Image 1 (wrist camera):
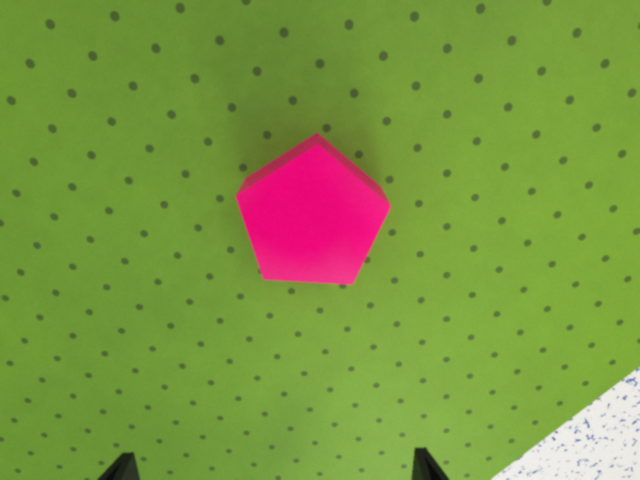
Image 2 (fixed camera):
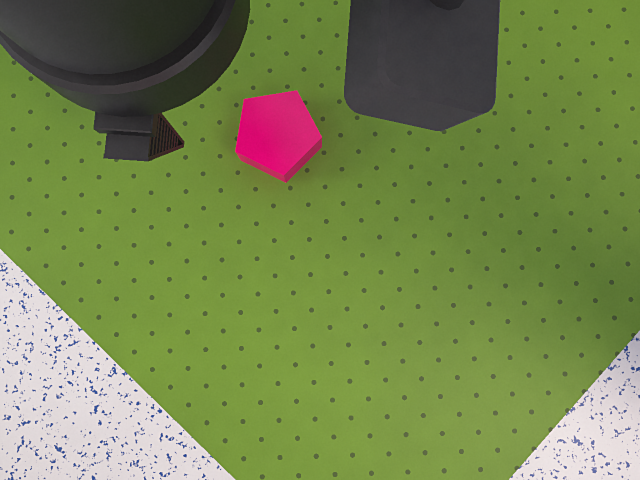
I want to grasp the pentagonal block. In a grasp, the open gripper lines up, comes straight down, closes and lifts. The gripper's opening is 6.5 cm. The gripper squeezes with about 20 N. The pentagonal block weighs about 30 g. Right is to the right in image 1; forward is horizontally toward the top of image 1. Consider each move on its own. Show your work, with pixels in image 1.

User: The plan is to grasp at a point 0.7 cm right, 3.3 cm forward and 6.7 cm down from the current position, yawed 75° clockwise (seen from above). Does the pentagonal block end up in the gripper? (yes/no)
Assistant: Open fingertips: (279, 143) and (329, 310)
Their height above the table: 1.0 cm
Way in: clear.
The fingers overlap it by 1.2 cm from their tips.
Width at the pads: 4.3 cm
Once gripped, the pads press on it about 20° from head-on.
Weight: about 30 g
Center of mass: (312, 213), 0.4 cm horizontally from the middle of where it's gripped
The pads can hold that.
Answer: yes

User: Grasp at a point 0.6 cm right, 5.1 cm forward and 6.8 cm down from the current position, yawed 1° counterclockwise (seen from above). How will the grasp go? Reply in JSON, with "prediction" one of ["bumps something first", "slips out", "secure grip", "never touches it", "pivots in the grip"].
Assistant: Open fingertips: (208, 185) and (402, 180)
Their height above the table: 0.9 cm
Way in: clear.
The fingers overlap it by 1.3 cm from their tips.
Width at the pads: 4.7 cm
Once gripped, the pads press on it head-on.
Weight: about 30 g
Center of mass: (312, 213), 1.0 cm horizontally from the middle of where it's gripped
The pads can hold that.
Answer: {"prediction": "secure grip"}

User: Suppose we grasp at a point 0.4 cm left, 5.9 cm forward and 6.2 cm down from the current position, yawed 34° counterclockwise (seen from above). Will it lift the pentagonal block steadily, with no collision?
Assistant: Open fingertips: (192, 219) and (357, 103)
Their height above the table: 1.4 cm
Way in: clear.
The fingers overlap it by 0.7 cm from their tips.
Width at the pads: 3.2 cm
Once gripped, the pads press on it about 20° from head-on.
Weight: about 30 g
Center of mass: (312, 213), 1.9 cm horizontally from the middle of where it's gripped
The pads can hold that.
Answer: Yes.

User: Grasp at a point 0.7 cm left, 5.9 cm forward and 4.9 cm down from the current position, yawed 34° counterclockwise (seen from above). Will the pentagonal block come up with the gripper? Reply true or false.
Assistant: Open fingertips: (172, 233) and (351, 108)
Their height above the table: 2.7 cm
Way in: clear.
Between the pads: nothing. They close 0.5 cm short of it.
Answer: false

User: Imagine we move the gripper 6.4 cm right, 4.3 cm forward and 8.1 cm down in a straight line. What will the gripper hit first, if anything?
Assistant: Path of the gripper's tip: (275, 468) to (461, 193)
Height above the table: 7.6 cm to -0.4 cm
After 7.6 cm, a finger hits the pentagonal block at (311, 274).
Answer: The pentagonal block
